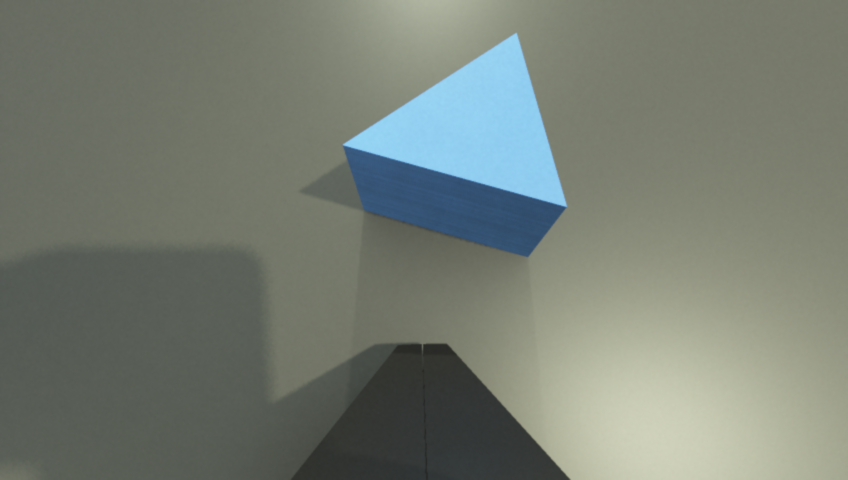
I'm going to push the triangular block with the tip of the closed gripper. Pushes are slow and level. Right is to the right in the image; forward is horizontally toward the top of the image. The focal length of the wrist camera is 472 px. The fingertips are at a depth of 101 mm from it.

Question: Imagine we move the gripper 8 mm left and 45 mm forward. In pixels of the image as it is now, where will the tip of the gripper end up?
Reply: (390, 162)

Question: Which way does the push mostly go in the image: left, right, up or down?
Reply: up

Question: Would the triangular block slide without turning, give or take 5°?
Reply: No.
